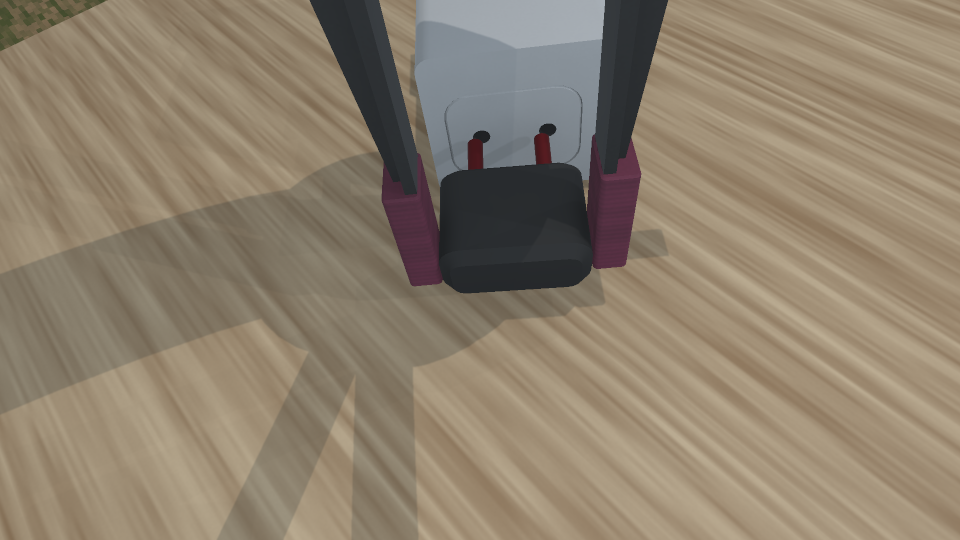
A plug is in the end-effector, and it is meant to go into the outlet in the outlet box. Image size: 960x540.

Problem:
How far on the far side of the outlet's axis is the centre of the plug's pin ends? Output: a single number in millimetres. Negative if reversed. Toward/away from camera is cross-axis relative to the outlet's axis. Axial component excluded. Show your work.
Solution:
Leading end at (508, 140), outlet at (514, 133)
Gap along the axis ≈ 1.6 mm
Pushed straight in, it lands at (507, 136)
Its miss has a component of 1.7 px to the far side
Scale that way ≈ 2.59 px/mm
Offset = 1.7 / 2.59 = 0.7 mm
Answer: 0.7

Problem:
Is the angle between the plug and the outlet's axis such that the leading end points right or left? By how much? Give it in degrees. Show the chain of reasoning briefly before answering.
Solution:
Leading end at (508, 140)
30 mm back along its center line: (513, 225)
If it were straight, that would be at (516, 221)
The difference has a component of 4.1 px left
At about 3.87 px/mm, that's 4.1 / 3.87 = 1.1 mm
Its back end leans asin(1.1 / 30) = 2° that way, so its leading end points right
Answer: Right, 2°

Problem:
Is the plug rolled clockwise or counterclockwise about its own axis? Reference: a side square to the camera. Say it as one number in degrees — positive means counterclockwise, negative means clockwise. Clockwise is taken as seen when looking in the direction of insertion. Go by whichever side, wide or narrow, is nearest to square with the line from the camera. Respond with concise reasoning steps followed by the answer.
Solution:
Across its leading end, its midline runs from (467, 143) to (548, 136)
Square to the camera, that would run from (467, 143) to (548, 137)
So it's rolled about 1° counterclockwise
Answer: 1

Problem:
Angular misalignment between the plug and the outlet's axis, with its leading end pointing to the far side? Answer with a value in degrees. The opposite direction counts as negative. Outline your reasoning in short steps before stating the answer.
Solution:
Leading end at (508, 140)
30 mm back along its center line: (513, 225)
If it were straight, that would be at (516, 221)
The difference has a component of 3.9 px to the far side
At about 2.42 px/mm, that's 3.9 / 2.42 = 1.6 mm
Its back end leans asin(1.6 / 30) = 3° that way, so its leading end points to the near side
Answer: -3

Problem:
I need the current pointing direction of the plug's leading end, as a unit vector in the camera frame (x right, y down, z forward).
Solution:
[-0.02, -0.85, 0.53]

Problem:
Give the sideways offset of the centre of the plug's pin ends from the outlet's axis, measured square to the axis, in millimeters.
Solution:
2.1 mm
